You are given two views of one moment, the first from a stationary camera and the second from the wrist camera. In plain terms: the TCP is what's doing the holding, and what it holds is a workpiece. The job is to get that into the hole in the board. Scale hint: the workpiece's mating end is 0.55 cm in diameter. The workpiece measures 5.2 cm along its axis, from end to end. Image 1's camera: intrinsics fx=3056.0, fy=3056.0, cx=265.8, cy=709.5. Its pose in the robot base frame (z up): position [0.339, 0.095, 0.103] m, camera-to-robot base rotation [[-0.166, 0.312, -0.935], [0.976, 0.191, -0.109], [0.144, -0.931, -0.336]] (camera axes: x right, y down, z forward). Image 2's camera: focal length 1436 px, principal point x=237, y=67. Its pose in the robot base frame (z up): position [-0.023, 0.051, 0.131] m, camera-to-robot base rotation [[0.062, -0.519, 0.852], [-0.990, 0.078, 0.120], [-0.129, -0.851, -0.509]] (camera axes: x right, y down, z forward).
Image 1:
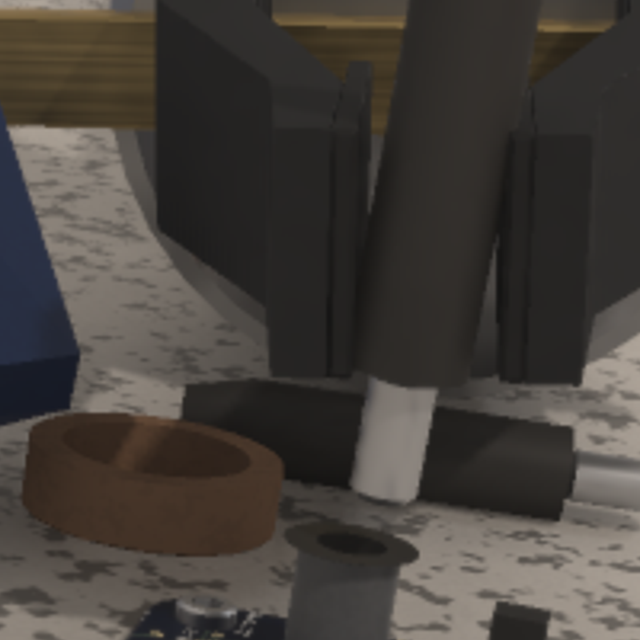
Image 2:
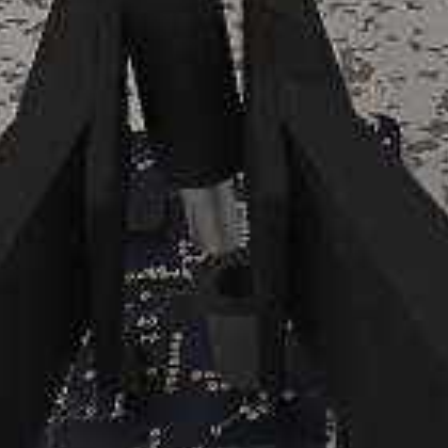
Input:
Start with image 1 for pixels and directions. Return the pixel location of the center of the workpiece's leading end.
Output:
x=381, y=499
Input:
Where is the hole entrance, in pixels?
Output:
x=351, y=544
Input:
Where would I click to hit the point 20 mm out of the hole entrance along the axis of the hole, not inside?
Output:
x=390, y=307
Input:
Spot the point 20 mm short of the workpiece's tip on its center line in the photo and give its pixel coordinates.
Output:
x=426, y=259
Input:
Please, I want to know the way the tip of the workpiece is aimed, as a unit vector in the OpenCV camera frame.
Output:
[-0.17, 0.92, 0.35]
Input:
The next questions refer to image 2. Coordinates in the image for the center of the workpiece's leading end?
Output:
x=218, y=244
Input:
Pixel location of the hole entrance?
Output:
x=240, y=280
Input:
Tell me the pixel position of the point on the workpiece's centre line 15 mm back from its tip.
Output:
x=195, y=128
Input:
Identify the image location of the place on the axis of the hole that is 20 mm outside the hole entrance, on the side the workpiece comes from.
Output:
x=215, y=128
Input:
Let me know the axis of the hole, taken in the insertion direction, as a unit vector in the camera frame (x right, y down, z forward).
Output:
[0.13, 0.85, 0.51]
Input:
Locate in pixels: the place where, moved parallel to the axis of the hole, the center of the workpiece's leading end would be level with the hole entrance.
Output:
x=224, y=277
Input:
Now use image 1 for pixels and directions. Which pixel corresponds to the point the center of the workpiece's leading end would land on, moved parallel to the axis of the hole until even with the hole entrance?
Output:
x=372, y=551
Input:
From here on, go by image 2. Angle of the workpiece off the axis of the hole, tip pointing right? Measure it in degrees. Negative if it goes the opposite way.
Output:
1.2
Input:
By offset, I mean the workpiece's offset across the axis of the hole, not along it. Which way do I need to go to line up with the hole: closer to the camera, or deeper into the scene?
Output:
Closer to the camera.
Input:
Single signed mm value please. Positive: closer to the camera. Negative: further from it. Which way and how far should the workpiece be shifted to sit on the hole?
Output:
1.1
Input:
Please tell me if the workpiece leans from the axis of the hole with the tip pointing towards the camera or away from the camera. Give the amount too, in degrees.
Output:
0.9 degrees towards
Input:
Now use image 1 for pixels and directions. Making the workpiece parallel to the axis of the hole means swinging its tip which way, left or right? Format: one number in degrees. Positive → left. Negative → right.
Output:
-1.3
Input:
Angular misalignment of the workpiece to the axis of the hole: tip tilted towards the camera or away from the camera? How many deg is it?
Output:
0.8 degrees away
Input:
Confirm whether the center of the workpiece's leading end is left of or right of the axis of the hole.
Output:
Right
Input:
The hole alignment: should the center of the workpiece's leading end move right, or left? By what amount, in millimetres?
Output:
1.8 mm left
